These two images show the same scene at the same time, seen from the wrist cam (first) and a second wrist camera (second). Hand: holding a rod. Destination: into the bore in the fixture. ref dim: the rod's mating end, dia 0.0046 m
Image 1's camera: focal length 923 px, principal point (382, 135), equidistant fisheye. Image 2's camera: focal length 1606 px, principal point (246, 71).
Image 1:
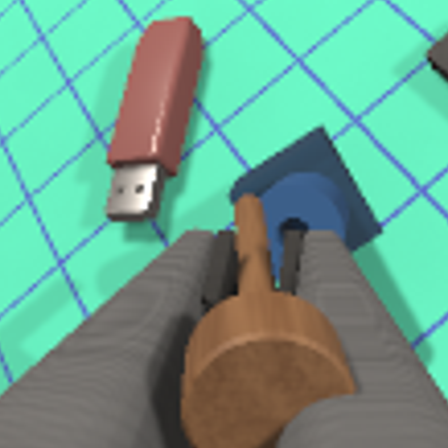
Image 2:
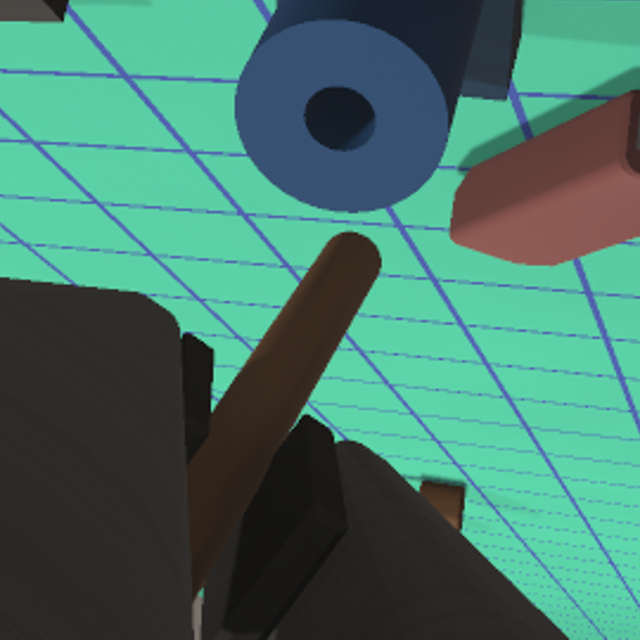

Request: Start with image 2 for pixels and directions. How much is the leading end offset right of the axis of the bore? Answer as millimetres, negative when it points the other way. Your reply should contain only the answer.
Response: +4.5
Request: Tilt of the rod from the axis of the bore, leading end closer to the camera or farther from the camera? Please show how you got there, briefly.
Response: Leading end at (351, 260)
30 mm back along its center line: (237, 443)
If it were straight, that would be at (262, 533)
The difference has a component of 67.7 px closer to the camera
At about 12.94 px/mm, that's 67.7 / 12.94 = 5.2 mm
Its rear end leans asin(5.2 / 30) = 10° that way, so its leading end points farther from the camera
Final answer: farther
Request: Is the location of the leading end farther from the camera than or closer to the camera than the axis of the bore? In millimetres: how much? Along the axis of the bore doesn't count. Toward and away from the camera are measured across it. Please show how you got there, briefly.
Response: Leading end at (351, 260), bore at (339, 118)
Gap along the axis ≈ 7.6 mm
Pushed straight in, it lands at (368, 208)
Its miss has a component of 74.6 px farther from the camera
Scale that way ≈ 10.95 px/mm
Offset = 74.6 / 10.95 = 6.8 mm
Final answer: 6.8 mm farther
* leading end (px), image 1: (249, 209)
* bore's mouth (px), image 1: (293, 234)
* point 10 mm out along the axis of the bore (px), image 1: (288, 243)
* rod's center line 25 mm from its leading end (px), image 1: (253, 255)
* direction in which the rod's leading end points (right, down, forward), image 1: [-0.16, -0.17, 0.97]
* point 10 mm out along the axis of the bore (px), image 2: (314, 182)
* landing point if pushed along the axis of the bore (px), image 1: (255, 203)
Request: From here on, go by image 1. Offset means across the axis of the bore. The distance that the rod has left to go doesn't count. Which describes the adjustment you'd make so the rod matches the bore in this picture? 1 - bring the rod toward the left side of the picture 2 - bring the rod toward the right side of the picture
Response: 2
